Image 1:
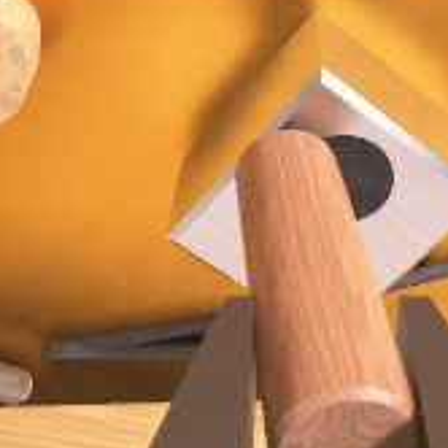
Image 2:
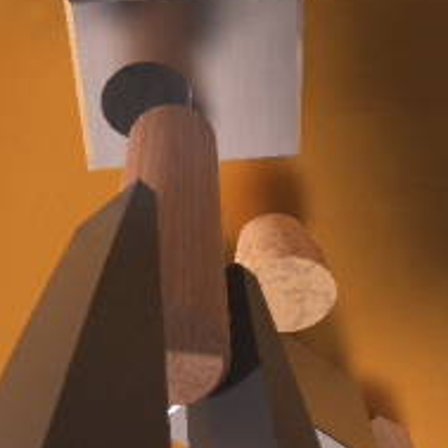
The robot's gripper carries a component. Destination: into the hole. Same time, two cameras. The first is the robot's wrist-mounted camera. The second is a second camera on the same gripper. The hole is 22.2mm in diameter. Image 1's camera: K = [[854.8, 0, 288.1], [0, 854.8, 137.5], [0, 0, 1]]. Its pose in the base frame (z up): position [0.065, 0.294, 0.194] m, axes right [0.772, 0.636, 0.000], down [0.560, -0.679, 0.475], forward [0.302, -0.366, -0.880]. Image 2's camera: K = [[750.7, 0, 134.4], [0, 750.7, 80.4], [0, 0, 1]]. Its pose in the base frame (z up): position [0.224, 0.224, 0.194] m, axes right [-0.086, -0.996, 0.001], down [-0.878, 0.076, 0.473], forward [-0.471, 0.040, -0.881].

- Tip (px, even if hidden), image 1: (286,172)
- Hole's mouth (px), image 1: (342,180)
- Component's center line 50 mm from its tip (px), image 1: (321,333)
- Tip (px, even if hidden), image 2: (172,142)
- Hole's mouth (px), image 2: (146,102)
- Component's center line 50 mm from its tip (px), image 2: (166,267)
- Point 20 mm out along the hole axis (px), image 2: (147,148)
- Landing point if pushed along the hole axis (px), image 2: (172,139)
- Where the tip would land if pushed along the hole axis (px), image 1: (286,169)
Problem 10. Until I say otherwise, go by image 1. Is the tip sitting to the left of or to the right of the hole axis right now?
Left
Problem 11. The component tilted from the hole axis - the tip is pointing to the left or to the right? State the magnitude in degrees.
Left, 7°
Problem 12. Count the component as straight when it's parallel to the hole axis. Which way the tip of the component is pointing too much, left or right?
It points too much to the left.
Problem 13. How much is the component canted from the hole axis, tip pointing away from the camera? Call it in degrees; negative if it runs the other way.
-1
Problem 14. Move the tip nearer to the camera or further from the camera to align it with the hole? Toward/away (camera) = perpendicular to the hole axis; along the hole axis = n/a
Further
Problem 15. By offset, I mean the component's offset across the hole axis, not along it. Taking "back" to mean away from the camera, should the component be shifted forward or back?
back
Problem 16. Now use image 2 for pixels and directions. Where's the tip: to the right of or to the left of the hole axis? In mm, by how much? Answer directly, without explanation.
Right, 6 mm
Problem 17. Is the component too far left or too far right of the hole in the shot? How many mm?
Right, 6 mm
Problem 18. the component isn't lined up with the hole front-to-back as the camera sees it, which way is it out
back, away from the camera
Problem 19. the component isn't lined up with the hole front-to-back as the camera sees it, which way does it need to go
forward, toward the camera
